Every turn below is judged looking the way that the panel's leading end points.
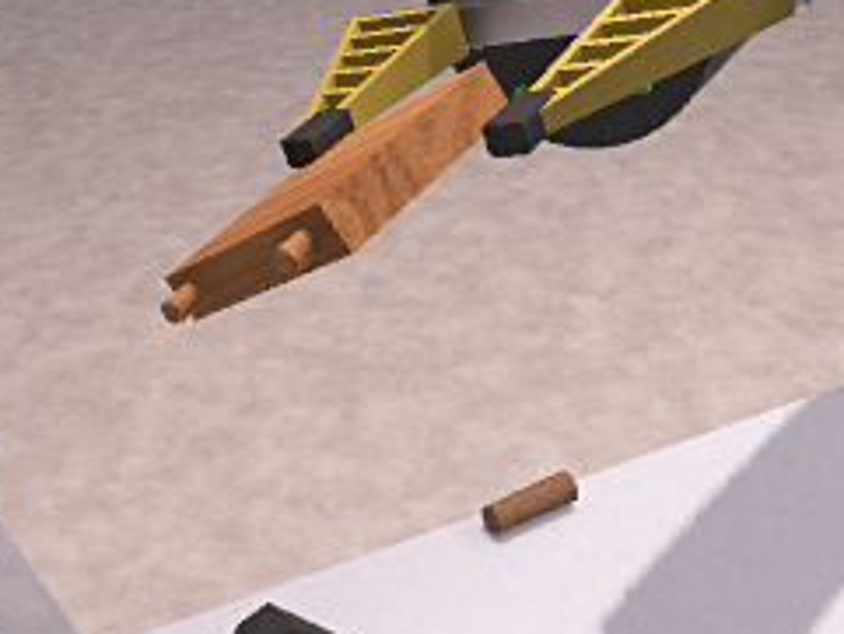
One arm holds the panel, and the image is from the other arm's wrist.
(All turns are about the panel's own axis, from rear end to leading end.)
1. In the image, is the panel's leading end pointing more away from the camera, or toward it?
toward

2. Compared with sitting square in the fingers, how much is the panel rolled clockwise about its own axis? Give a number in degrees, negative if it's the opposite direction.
18
